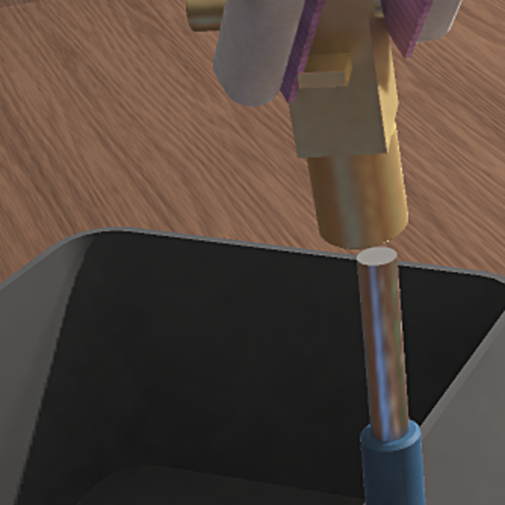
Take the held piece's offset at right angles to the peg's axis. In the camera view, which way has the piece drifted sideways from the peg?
To the left
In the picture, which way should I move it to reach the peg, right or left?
right
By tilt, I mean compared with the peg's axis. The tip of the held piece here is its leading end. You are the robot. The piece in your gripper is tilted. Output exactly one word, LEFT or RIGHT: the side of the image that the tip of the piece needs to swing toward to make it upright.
LEFT
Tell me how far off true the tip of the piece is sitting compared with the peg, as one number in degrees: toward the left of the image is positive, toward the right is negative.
-4°
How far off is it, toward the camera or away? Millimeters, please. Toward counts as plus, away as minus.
+28 mm
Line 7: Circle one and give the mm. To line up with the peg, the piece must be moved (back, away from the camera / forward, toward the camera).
Back, away from the camera, 28 mm
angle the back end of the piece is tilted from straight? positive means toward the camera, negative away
+7°
